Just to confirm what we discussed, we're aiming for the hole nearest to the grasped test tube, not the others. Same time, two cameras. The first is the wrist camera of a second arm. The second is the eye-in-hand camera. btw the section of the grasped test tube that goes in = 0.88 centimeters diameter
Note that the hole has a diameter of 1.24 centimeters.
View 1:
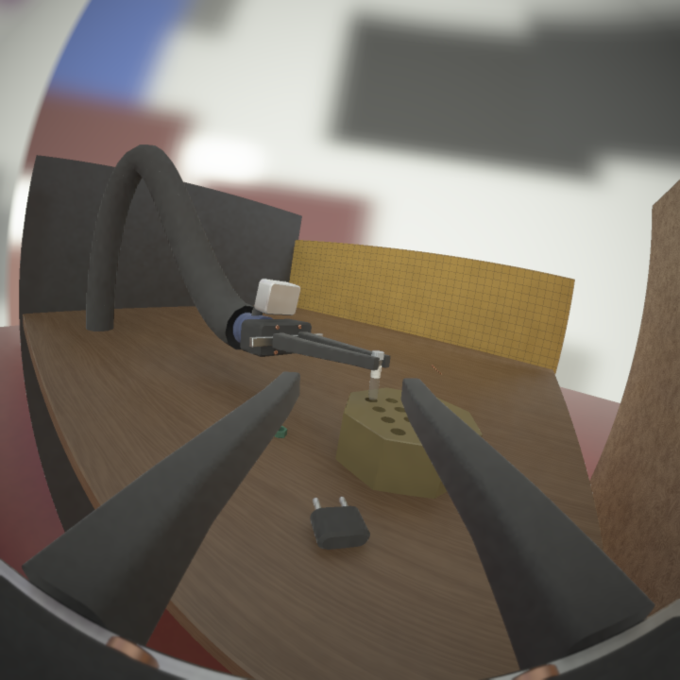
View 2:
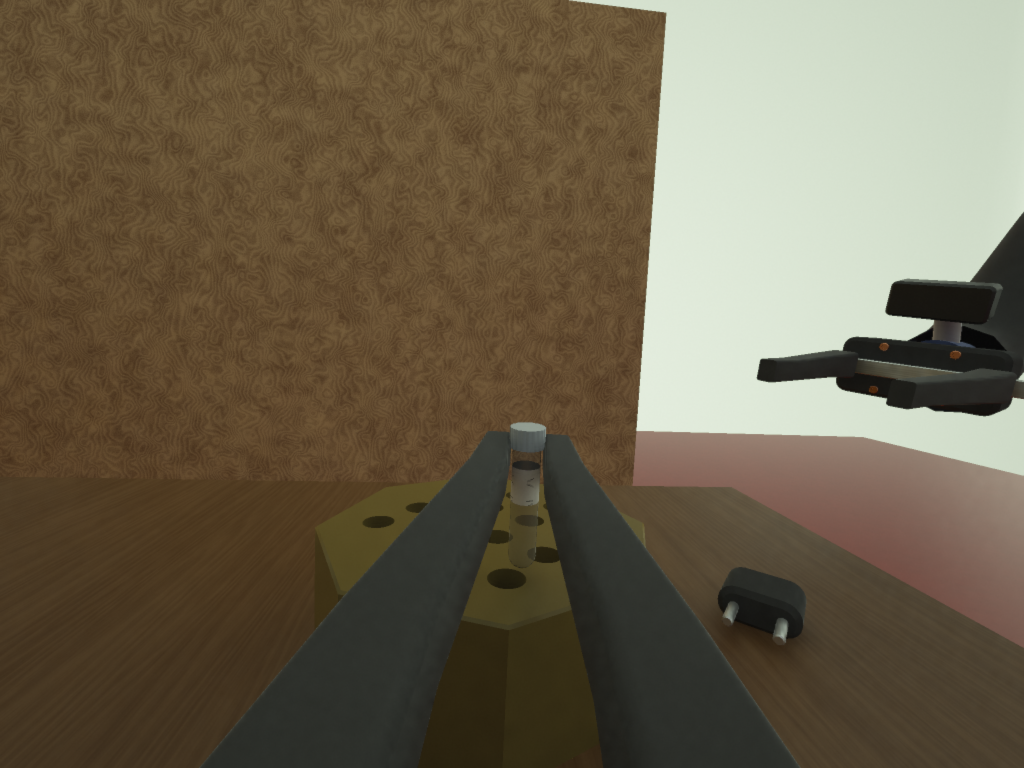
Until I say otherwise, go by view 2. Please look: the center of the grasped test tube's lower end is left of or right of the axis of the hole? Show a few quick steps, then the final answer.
Leading end at (521, 565), hole at (506, 578)
Gap along the axis ≈ 2.3 mm
Pushed straight in, it lands at (520, 572)
Its miss has a component of 14.0 px right
Scale that way ≈ 3.16 px/mm
Offset = 14.0 / 3.16 = 4.4 mm
So: Right
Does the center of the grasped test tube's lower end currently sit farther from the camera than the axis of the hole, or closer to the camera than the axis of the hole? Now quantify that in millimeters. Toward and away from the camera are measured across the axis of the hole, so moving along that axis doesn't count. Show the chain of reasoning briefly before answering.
View 2: leading end at (521, 565), hole at (506, 578)
View 1: leading end at (372, 400), hole at (371, 400)
Let g be the gap along the axis, d the offset away from view 2's camera, and s the offset to the right in view 2
s ≈ 4.4 mm
In view 2 it looks 3.9 mm out along the axis: 0.88 g + 0.48 d - 0.01 s = 3.9
In view 1 it looks 1.2 mm across the axis (right is positive): 0.86 d - 0.52 s = 1.2
Solving: g = 2.3 mm, d = 4.1 mm
So: Farther, 4.1 mm
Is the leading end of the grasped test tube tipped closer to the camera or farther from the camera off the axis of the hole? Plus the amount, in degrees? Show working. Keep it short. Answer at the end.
Leading end at (521, 565)
30 mm back along its center line: (525, 476)
If it were straight, that would be at (525, 474)
The difference has a component of 2.1 px closer to the camera
At about 0.93 px/mm, that's 2.1 / 0.93 = 2.3 mm
Its top leans asin(2.3 / 30) = 4° that way, so its leading end points farther from the camera
So: Farther, 4°
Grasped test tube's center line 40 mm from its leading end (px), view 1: (377, 358)
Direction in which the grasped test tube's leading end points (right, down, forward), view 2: [-0.04, 0.99, 0.16]
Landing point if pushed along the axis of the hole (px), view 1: (372, 402)
